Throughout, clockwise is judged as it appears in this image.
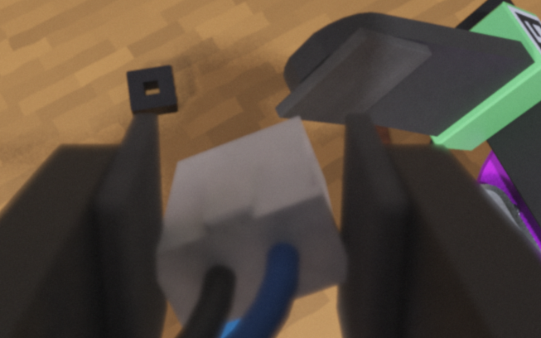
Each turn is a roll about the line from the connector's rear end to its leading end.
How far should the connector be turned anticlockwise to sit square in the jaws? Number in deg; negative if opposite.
-22.1

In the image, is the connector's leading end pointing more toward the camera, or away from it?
away
